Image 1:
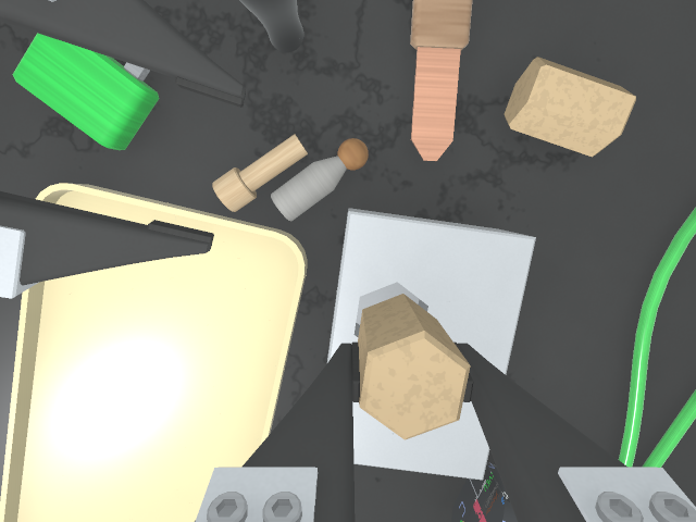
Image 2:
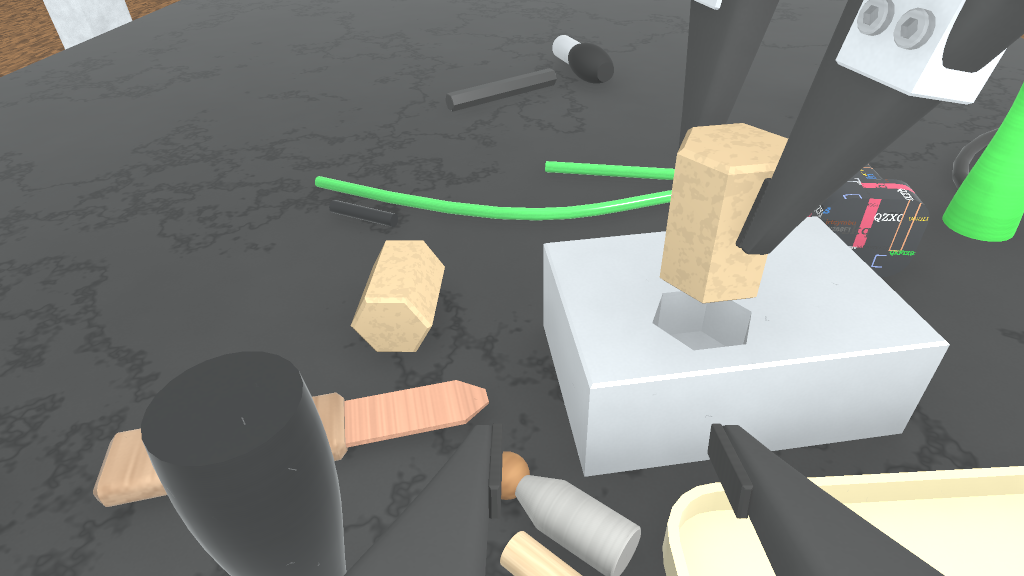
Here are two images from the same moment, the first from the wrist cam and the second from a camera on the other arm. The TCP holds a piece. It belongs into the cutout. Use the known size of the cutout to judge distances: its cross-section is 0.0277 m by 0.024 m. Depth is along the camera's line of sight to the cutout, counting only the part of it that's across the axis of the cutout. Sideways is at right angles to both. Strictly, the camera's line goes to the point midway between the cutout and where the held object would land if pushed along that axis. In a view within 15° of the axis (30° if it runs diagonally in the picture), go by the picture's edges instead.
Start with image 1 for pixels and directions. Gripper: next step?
It's lined up and straight, so push it straight in.
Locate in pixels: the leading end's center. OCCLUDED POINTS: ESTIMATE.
[395, 333]
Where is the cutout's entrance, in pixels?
[391, 320]
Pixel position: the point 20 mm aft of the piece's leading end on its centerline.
[405, 360]
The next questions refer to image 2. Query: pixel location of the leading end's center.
[710, 275]
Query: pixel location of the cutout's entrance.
[702, 317]
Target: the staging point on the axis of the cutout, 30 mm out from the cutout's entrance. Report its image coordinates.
[722, 220]
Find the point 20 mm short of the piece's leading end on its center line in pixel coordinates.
[724, 206]
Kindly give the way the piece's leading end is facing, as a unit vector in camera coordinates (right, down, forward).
[0.03, 0.79, 0.61]
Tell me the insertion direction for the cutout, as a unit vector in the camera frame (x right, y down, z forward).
[0.03, 0.79, 0.61]
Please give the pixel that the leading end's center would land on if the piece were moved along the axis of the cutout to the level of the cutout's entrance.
[701, 317]
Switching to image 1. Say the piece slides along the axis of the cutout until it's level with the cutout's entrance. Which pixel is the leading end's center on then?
[391, 320]
